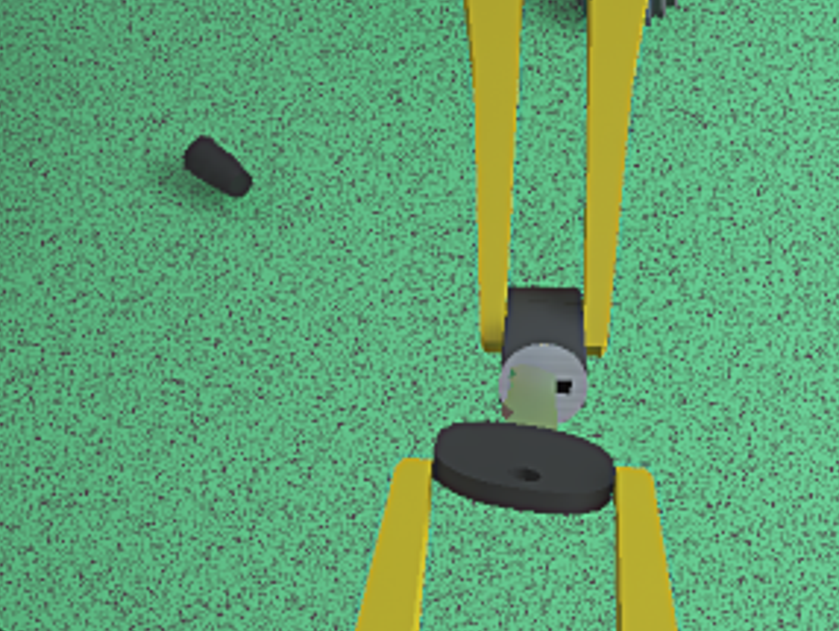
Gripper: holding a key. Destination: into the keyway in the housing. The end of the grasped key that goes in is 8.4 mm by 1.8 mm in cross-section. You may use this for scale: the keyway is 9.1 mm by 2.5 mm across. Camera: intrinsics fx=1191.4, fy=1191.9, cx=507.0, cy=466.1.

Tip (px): [527, 370]
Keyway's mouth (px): [543, 386]
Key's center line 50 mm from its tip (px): [522, 490]
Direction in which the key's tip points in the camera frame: [0.03, -0.36, 0.93]
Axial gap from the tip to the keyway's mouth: 3.6 mm
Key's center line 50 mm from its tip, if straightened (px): [521, 525]
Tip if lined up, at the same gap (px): [543, 394]
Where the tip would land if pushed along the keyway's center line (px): [528, 362]

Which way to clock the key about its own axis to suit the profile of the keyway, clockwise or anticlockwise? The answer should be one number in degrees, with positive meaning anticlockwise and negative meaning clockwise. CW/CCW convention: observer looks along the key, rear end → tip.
+7

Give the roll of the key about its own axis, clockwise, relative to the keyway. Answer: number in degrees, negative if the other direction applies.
+7

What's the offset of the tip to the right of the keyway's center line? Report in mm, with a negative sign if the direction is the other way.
-2.5

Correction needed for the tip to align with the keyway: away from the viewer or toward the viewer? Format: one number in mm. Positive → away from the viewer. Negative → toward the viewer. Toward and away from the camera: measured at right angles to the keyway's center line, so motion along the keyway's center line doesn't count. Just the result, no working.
+4.0

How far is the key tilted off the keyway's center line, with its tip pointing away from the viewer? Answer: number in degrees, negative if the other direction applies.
+5

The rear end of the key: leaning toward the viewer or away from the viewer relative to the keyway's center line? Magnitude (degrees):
Toward, 5°

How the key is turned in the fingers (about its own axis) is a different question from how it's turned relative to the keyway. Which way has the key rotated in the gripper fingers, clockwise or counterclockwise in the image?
Clockwise
